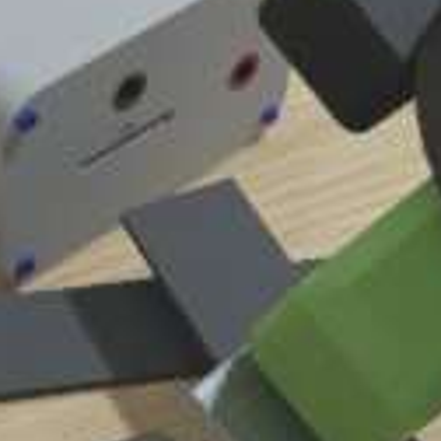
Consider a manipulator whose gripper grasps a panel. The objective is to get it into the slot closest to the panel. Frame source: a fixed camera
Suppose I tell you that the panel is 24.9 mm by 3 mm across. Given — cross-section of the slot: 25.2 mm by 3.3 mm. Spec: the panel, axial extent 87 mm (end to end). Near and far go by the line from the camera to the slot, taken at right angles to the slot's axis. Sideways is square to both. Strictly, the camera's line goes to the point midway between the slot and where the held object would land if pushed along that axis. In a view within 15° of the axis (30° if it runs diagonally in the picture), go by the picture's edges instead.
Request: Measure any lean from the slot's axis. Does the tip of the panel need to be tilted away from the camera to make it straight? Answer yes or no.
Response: no
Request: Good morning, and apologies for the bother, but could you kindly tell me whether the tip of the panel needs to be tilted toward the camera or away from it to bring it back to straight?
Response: Toward
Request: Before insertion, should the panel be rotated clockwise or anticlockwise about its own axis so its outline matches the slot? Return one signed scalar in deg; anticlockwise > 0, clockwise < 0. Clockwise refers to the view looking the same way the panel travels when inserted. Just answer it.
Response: 0
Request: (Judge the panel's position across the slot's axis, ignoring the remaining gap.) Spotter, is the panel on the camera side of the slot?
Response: No
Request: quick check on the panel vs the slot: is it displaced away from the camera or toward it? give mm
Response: away from the camera, 3.5 mm
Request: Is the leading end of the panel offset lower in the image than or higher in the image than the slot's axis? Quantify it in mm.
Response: Lower, 2.7 mm
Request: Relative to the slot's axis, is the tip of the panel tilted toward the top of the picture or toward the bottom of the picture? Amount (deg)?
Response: Up, 13 degrees
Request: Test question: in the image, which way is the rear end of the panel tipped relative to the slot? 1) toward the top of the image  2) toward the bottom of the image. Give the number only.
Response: 2
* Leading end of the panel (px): (176, 198)
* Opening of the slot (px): (126, 141)
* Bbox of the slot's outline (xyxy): [79, 108, 172, 175]
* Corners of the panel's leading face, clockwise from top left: (120, 211), (231, 175), (230, 186), (119, 221)
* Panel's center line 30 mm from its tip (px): (245, 302)
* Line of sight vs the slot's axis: 59 degrees
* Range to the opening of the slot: 42.8 cm
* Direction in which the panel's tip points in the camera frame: [-0.44, -0.65, 0.62]
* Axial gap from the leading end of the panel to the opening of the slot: 15.0 mm
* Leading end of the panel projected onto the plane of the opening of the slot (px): (125, 157)
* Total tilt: 17 degrees
